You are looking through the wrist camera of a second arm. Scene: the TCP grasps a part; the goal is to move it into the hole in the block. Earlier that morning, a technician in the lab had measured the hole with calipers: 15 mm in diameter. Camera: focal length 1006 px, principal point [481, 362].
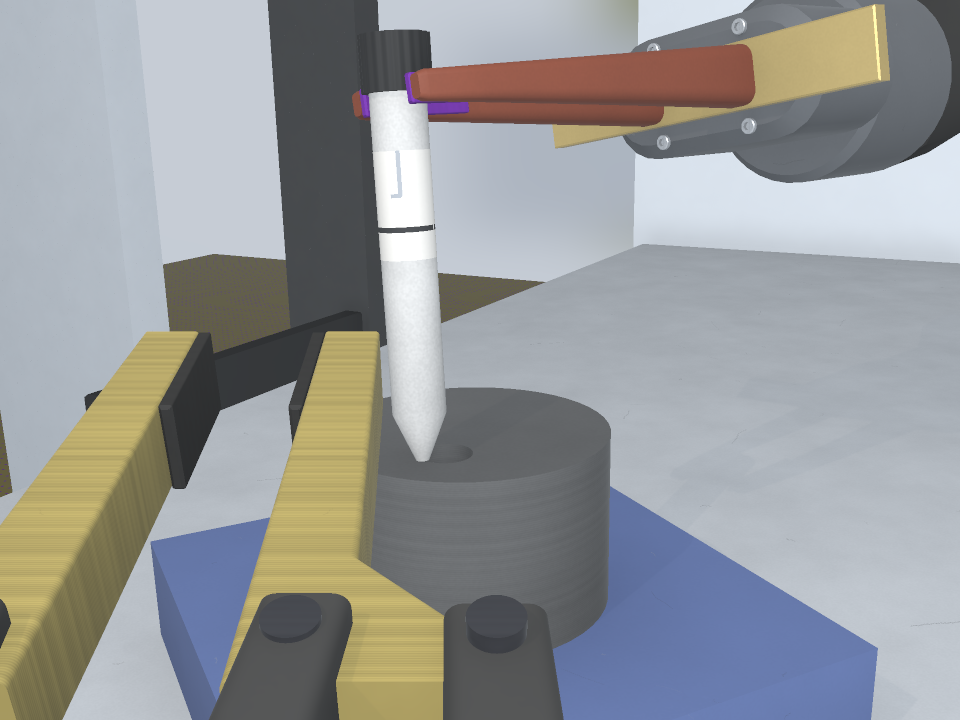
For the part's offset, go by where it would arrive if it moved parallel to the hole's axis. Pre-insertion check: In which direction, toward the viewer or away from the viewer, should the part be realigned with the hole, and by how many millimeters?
Away from the viewer, 4.7 mm
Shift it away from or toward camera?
Away
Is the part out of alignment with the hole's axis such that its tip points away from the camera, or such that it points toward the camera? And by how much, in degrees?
3.6 deg toward
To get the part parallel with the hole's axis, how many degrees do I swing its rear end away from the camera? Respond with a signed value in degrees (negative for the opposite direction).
-3.6
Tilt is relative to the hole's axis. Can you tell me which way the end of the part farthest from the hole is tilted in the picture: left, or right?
Left
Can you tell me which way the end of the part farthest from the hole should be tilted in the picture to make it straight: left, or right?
Right
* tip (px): [422, 459]
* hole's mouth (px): [445, 453]
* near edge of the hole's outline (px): [446, 463]
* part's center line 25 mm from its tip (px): [416, 368]
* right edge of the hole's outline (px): [473, 452]
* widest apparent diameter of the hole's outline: 55 px
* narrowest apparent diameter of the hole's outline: 19 px
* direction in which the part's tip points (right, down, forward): [0.05, 0.98, 0.20]
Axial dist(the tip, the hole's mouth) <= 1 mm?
yes
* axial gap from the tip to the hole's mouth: 0.3 mm
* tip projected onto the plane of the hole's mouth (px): [422, 460]
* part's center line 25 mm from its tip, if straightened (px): [419, 369]
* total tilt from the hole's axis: 4.1 deg
